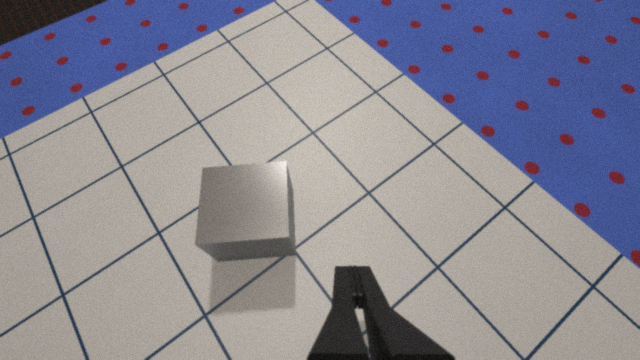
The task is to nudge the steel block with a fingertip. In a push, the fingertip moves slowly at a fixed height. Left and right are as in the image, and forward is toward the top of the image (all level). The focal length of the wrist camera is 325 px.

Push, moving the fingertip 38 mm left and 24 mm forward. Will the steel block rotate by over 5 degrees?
Yes.
